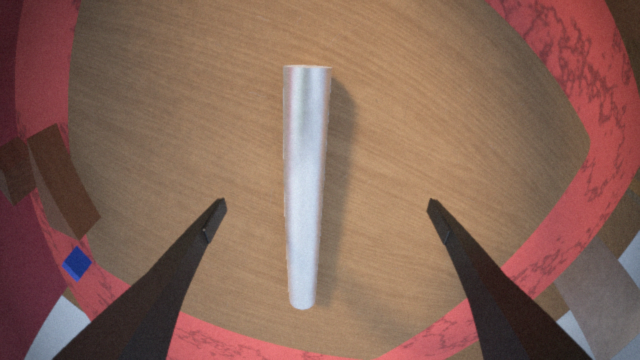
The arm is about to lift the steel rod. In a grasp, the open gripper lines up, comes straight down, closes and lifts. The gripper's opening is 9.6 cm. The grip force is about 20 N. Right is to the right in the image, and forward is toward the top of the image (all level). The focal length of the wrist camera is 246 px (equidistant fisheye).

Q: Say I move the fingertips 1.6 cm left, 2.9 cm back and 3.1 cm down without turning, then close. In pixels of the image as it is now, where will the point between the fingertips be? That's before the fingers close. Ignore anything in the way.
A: (301, 213)

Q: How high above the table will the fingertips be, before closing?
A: 0.7 cm

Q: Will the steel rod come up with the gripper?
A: Yes

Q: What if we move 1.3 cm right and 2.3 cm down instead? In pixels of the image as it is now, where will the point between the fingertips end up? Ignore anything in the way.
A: (350, 180)

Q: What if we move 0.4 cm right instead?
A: (335, 205)

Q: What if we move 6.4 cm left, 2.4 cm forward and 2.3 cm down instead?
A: (206, 140)

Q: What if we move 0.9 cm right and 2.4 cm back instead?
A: (344, 244)
